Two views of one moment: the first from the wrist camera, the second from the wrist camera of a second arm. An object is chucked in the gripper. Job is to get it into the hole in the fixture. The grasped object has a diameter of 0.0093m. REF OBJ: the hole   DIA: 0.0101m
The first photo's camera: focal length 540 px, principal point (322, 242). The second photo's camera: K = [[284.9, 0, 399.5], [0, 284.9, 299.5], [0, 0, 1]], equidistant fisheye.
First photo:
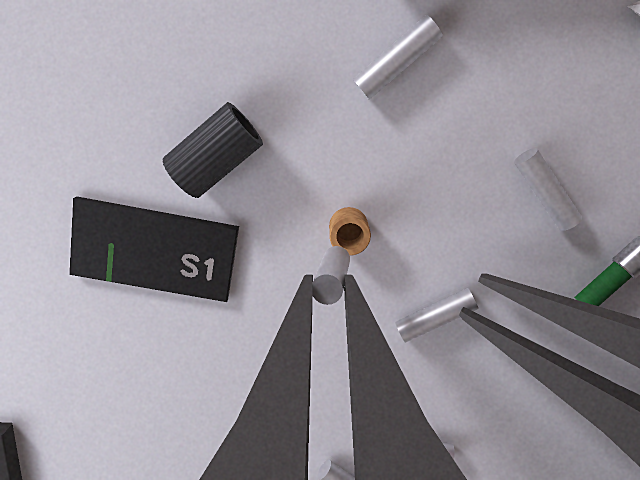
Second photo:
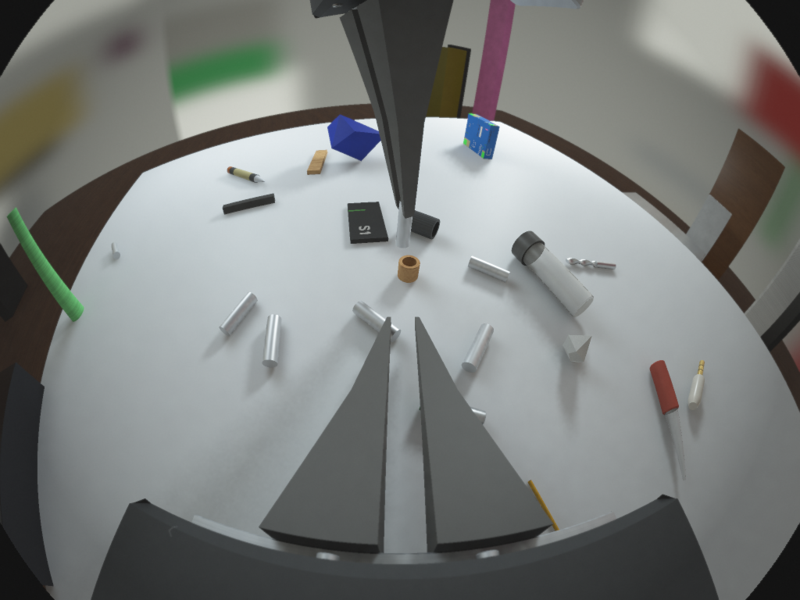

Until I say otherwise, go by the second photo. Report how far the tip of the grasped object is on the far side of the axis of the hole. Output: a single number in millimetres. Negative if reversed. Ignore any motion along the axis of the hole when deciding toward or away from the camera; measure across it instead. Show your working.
The second photo: leading end at (402, 244), hole at (409, 261)
The first photo: leading end at (336, 258), hole at (350, 236)
Let g be the gap along the axis, d the offset away from the second photo's camera, and s the offset to the right in the second photo
s ≈ -6.2 mm
In the second photo it looks 10.9 mm out along the axis: 0.76 g + 0.65 d + 0.01 s = 10.9
In the first photo it looks 7.0 mm out along the axis: 0.3 g - 0.56 d - 0.77 s = 7.0
Solving: g = 12.2 mm, d = 2.6 mm
=> +2.6
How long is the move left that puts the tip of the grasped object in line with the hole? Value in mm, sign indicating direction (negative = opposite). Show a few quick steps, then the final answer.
Leading end at (402, 244), hole at (409, 261)
Gap along the axis ≈ 12.1 mm
Pushed straight in, it lands at (400, 258)
Its miss has a component of 8.9 px left
Scale that way ≈ 1.42 px/mm
Offset = 8.9 / 1.42 = 6.3 mm
=> -6.3
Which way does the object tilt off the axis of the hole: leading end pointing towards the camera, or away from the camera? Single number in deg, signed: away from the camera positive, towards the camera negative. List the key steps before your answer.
If it were straight, the object would be seen about 53° from end-on
It's seen about 60° from end-on
Its tail end leans 60 - 53 = 7° away from the camera, so its leading end points towards the camera
=> -7
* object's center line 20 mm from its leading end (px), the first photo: (331, 276)
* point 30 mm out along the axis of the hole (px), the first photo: (354, 265)
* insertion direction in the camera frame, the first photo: [0.00, -0.31, 0.95]
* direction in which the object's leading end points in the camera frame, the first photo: [0.11, -0.25, 0.96]
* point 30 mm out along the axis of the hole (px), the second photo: (413, 226)
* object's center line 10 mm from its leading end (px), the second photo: (403, 231)
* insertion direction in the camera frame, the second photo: [-0.07, 0.66, 0.75]
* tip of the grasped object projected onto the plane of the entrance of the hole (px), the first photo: (336, 247)
